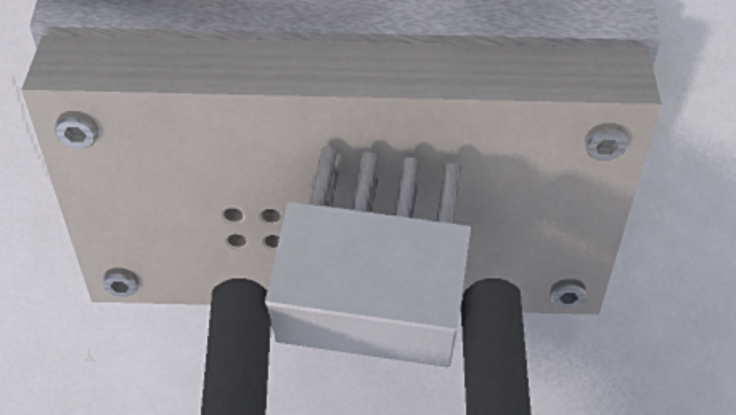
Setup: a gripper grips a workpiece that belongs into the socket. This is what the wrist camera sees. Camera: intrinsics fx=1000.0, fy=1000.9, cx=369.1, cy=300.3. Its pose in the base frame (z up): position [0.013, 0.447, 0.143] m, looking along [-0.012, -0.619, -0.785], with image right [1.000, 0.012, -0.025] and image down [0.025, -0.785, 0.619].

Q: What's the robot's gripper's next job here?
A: Swing the workpiece's back end 7 deg to the right and 14 deg toward the viewer, pivoting on its leading end. Shift the workpiece 12.4 mm to the left and 14.3 mm away from the viewer. Then push it straight in.

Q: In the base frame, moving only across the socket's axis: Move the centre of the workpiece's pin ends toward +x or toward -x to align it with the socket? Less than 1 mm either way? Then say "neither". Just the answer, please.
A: -x

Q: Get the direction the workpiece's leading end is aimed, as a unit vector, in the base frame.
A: [0.13, 0.44, -0.89]

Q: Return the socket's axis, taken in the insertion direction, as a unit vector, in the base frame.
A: [0.00, 0.22, -0.98]

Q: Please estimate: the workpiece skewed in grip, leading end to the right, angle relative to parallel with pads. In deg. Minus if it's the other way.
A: +9

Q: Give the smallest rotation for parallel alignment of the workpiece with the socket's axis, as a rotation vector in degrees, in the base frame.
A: [-14, 7, 2]
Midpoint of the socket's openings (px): [290, 230]
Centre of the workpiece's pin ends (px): [390, 170]
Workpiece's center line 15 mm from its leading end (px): [371, 277]
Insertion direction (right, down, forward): [0.03, -0.78, 0.63]
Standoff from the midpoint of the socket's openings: 2.0 mm
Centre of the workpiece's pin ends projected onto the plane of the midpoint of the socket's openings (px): [390, 159]
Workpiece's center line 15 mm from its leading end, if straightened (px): [388, 261]
